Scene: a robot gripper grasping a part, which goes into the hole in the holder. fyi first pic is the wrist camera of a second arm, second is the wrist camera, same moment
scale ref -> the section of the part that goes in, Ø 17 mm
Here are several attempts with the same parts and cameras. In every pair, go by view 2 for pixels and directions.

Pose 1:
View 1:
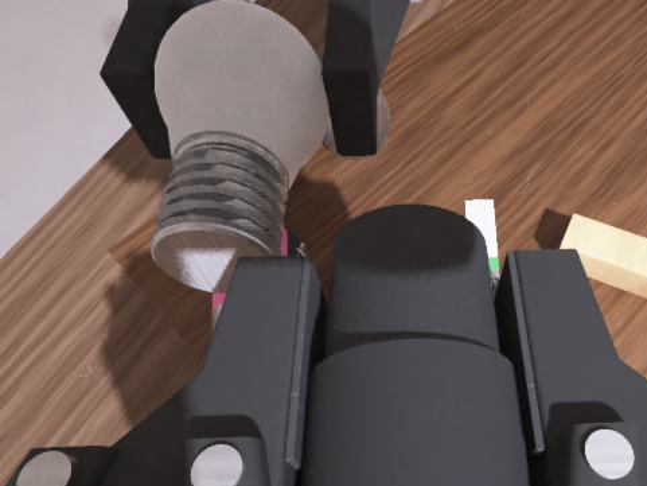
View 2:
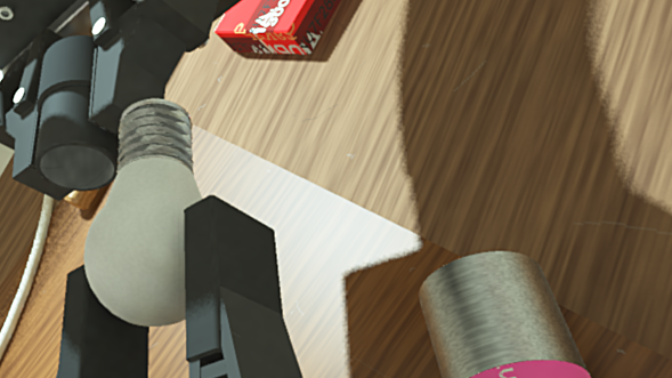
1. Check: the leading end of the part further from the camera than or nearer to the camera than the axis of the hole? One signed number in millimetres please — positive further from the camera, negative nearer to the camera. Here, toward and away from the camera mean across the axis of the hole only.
-20.2
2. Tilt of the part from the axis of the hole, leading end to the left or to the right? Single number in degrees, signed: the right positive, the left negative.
0
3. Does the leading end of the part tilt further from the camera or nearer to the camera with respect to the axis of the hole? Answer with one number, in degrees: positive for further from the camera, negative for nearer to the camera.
0

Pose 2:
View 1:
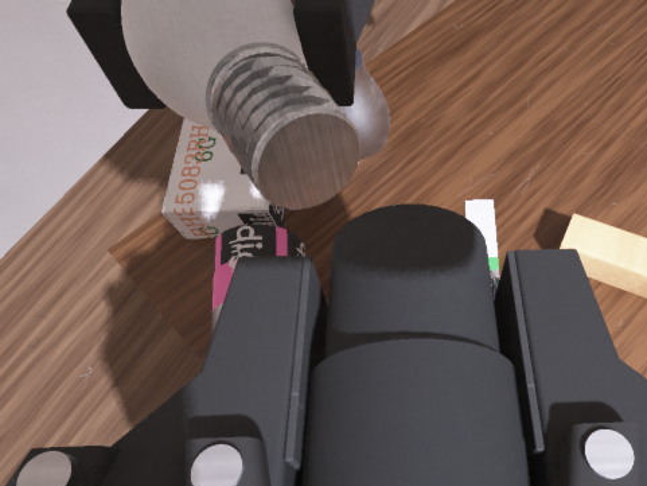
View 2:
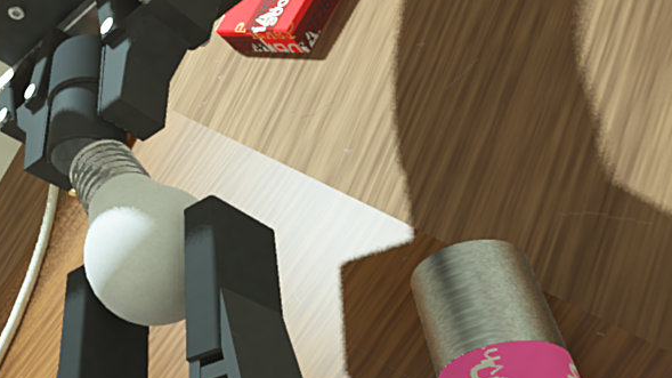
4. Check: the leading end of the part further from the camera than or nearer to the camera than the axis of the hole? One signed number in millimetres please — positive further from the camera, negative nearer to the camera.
-13.6
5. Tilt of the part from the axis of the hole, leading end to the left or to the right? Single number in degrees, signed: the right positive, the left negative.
-19
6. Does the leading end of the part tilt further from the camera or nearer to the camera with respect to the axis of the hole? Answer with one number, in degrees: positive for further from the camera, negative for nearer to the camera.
+25

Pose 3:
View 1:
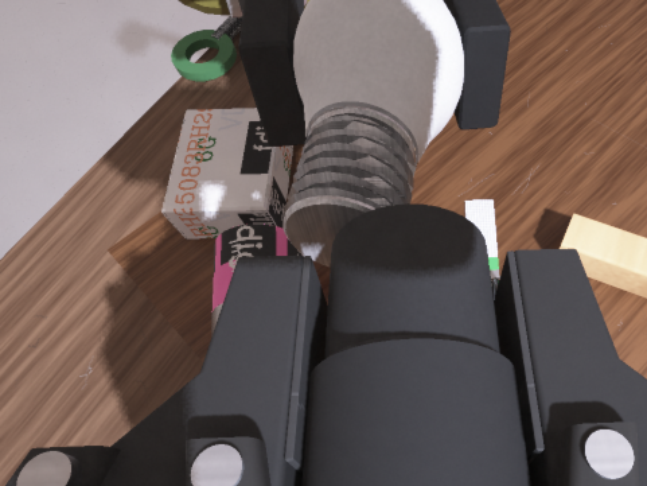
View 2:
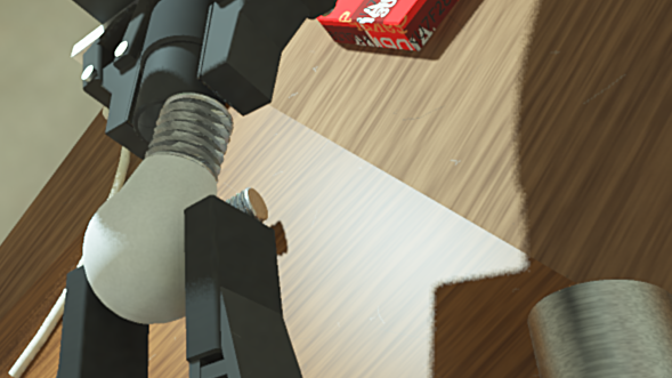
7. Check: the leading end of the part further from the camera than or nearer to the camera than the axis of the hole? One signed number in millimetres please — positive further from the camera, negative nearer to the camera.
-8.0
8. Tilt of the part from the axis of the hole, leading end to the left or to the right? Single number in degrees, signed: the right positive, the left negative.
+7
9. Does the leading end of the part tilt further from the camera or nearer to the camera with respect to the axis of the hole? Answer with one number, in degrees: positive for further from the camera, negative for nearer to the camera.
-5

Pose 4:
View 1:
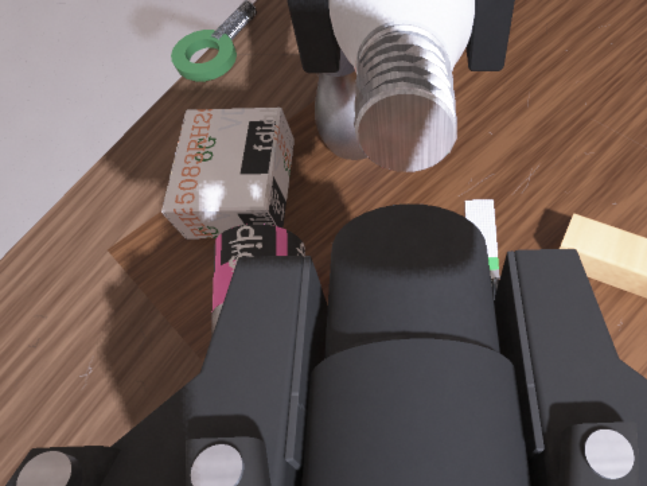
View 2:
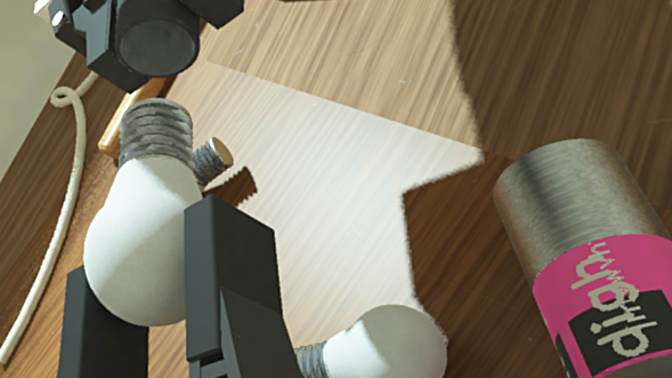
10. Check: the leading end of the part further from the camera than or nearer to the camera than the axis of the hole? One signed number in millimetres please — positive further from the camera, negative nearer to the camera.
0.0
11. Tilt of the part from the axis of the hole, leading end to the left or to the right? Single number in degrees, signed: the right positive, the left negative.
0
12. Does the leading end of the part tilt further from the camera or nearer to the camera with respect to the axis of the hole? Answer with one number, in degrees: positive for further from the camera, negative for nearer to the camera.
0

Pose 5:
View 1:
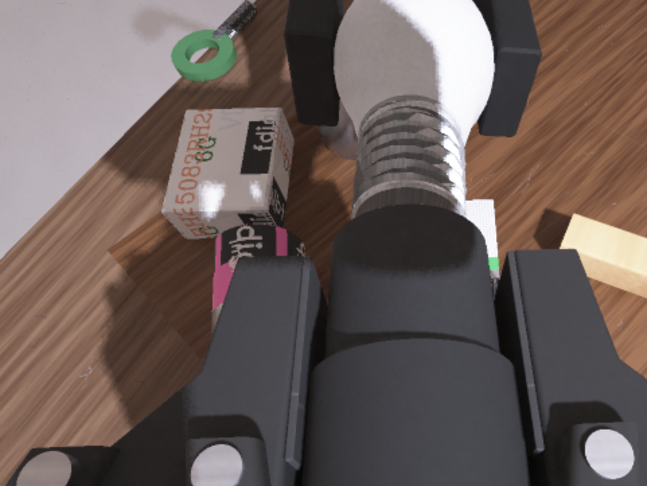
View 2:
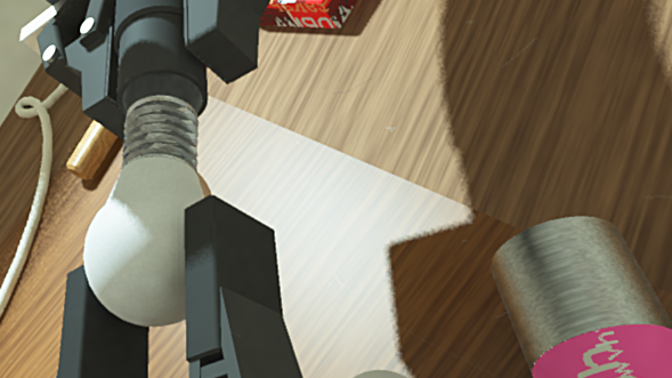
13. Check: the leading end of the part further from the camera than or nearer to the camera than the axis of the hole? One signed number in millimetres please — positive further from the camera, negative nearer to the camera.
0.0
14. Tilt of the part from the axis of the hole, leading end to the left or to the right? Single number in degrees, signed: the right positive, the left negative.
+2
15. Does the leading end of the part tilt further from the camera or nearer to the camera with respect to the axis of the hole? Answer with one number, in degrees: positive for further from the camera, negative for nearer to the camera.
-2

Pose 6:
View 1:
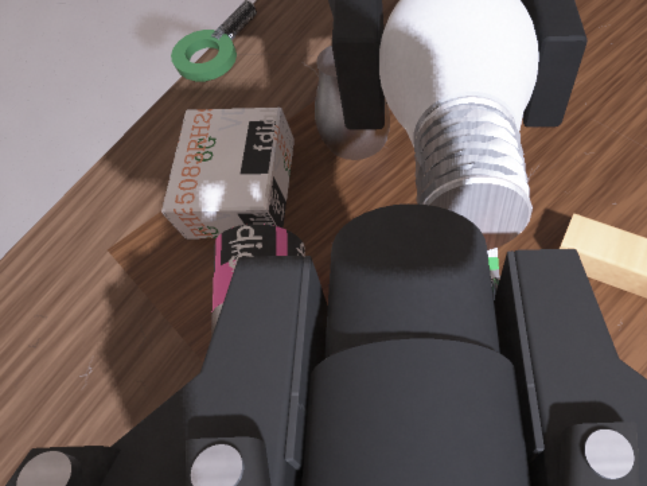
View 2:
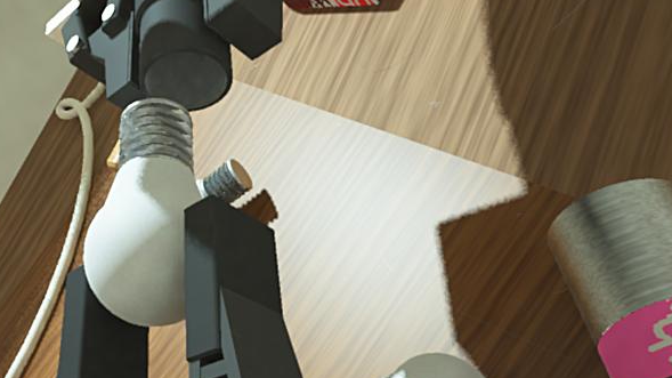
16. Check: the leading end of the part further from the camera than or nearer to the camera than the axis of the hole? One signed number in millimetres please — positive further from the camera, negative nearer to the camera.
+6.9
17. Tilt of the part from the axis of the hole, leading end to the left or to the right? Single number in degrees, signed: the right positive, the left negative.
0
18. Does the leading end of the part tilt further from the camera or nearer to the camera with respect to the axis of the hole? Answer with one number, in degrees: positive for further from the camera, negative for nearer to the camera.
0
